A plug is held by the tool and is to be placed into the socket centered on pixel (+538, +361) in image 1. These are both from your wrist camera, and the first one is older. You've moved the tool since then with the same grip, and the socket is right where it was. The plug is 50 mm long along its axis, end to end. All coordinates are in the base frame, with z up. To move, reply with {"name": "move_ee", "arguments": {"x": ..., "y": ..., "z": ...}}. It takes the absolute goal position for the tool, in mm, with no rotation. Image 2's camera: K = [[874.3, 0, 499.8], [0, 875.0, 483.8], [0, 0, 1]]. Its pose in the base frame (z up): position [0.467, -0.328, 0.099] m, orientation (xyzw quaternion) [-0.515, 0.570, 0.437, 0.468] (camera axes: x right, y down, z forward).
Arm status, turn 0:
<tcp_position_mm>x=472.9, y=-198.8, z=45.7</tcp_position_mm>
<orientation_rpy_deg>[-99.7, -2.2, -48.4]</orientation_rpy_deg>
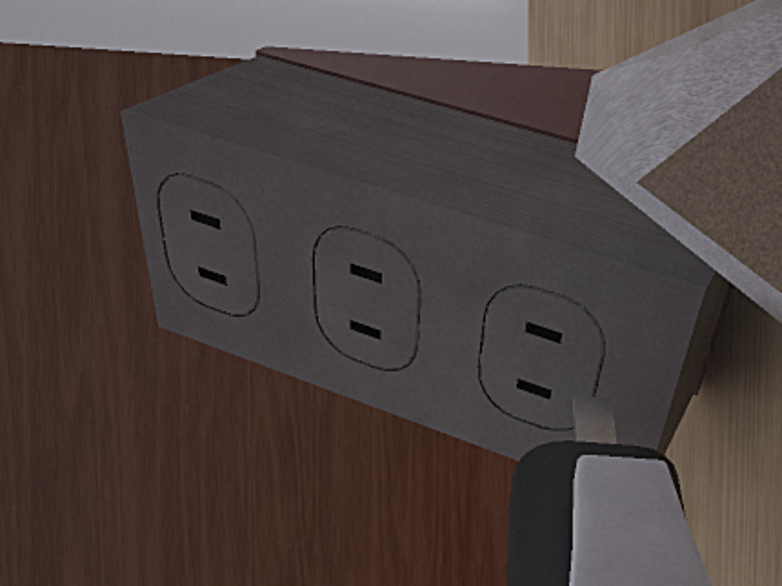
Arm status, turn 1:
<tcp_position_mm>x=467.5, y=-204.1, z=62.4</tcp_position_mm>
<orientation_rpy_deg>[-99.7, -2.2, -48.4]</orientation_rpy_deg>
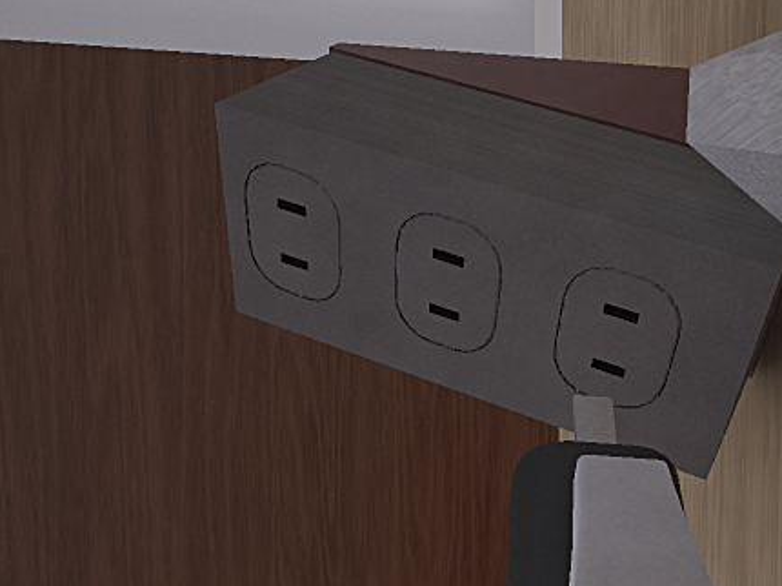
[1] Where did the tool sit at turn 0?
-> x=472.9, y=-198.8, z=45.7
